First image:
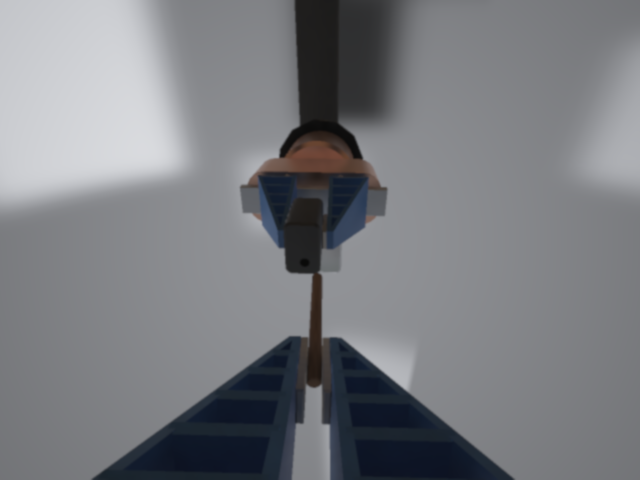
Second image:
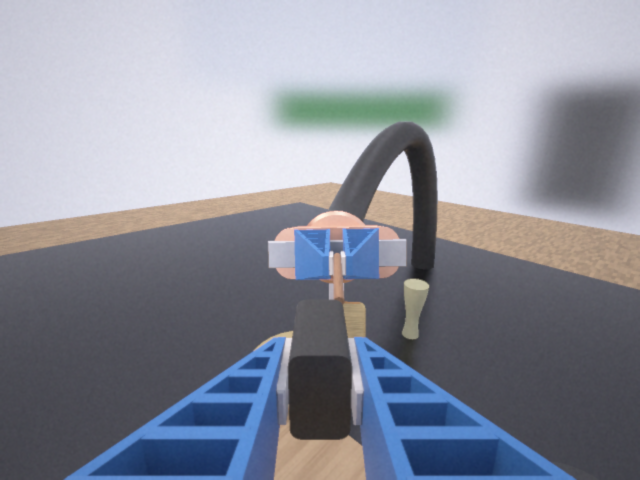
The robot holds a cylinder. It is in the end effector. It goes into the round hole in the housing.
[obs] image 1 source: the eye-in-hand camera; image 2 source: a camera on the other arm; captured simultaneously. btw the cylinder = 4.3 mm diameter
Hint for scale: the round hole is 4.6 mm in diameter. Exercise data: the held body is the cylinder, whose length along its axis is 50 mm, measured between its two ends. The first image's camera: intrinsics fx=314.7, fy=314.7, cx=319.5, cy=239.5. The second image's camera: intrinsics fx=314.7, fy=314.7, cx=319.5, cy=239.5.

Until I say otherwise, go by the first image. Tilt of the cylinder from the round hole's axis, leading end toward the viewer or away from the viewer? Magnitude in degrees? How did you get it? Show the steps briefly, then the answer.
Leading end at [317, 276]
50 mm back along its center line: [314, 382]
If it were straight, that would be at [306, 378]
The difference has a component of 2.4 px away from the viewer
At about 2.48 px/mm, that's 2.4 / 2.48 = 1.0 mm
Its rear end leans asin(1.0 / 50) = 1° that way, so its leading end points toward the viewer
Answer: 1° toward
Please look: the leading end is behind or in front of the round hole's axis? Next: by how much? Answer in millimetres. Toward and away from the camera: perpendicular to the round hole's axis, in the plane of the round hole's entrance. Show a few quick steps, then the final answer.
Leading end at [317, 276], round hole at [304, 262]
Gap along the axis ≈ 11.2 mm
Pushed straight in, it lands at [318, 262]
Its miss has a component of 1.8 px toward the viewer
Scale that way ≈ 1.91 px/mm
Offset = 1.8 / 1.91 = 0.9 mm
Answer: 0.9 mm in front
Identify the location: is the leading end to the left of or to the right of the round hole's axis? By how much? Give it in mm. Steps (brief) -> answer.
Leading end at [317, 276], round hole at [304, 262]
Gap along the axis ≈ 11.2 mm
Pushed straight in, it lands at [318, 262]
Its miss has a component of 13.9 px to the right
Scale that way ≈ 2.23 px/mm
Offset = 13.9 / 2.23 = 6.2 mm
Answer: 6.2 mm right
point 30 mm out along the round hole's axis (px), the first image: [297, 305]
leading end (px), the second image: [338, 301]
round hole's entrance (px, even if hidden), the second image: [322, 315]
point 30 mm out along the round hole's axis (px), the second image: [322, 281]
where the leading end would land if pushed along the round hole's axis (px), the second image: [340, 316]
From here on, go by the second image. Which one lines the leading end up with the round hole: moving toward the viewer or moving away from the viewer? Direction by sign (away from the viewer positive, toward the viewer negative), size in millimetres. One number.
-0.6
